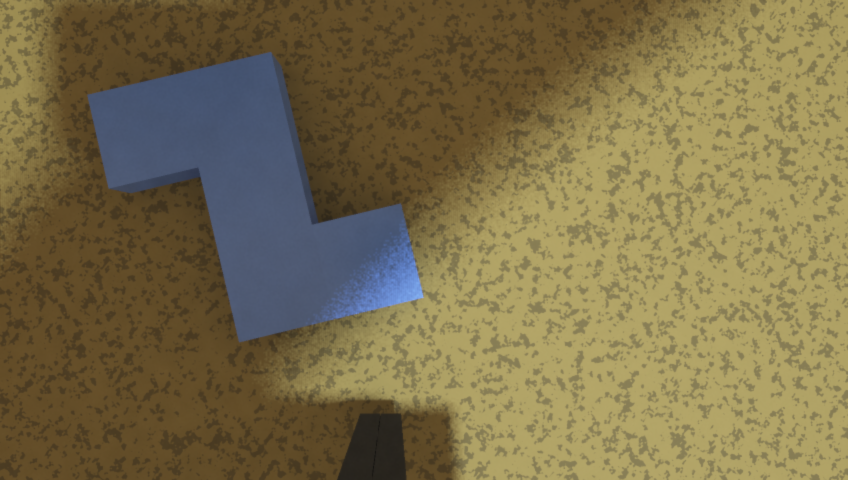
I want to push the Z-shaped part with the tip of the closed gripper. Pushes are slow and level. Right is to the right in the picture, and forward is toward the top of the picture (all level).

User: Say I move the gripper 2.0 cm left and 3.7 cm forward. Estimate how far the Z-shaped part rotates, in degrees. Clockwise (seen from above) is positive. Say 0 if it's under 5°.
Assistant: 0
